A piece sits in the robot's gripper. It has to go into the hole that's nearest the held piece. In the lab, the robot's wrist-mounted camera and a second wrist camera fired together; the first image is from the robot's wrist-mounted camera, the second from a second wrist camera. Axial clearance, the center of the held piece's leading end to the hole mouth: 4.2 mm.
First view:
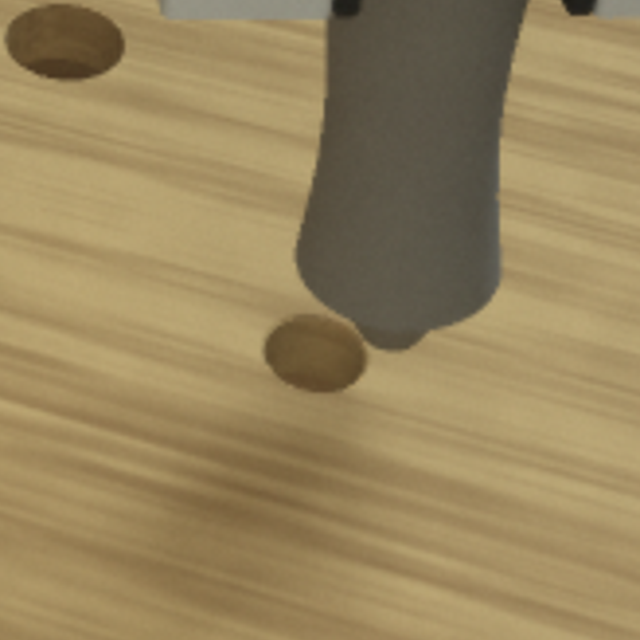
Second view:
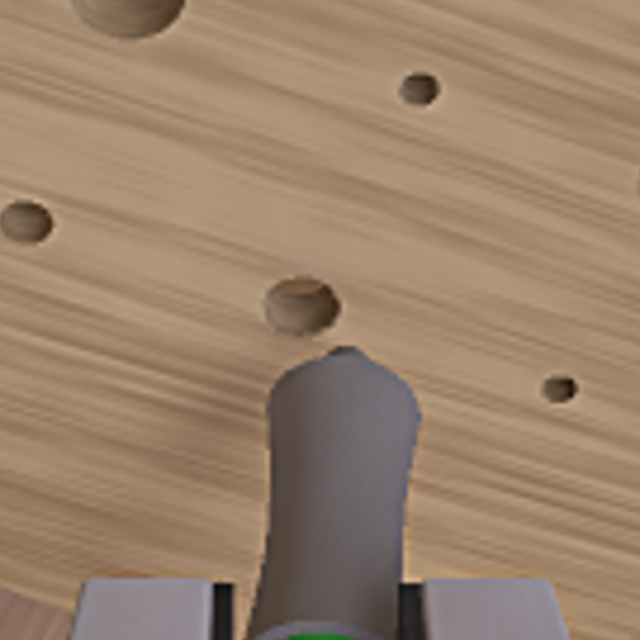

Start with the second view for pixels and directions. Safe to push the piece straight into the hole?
Not yet. Tilt the piece's back end 5 degrees right, pivoting on its tip. Move the piece 3.8 mm left and 2.2 mm toward the camera. Then guide it straight in.
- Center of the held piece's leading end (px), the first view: (390, 330)
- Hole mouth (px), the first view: (314, 352)
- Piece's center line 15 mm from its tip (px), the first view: (408, 149)
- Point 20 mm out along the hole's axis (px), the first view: (361, 121)
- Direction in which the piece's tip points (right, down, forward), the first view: [0.07, 0.78, 0.62]
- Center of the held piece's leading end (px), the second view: (346, 362)
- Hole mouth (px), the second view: (300, 308)
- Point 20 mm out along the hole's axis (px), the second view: (302, 492)
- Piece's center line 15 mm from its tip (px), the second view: (337, 499)
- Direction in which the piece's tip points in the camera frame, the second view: [0.08, -0.45, 0.89]
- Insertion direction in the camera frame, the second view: [0.00, -0.48, 0.88]
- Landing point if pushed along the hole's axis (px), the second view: (345, 327)
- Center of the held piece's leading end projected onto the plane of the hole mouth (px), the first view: (379, 376)
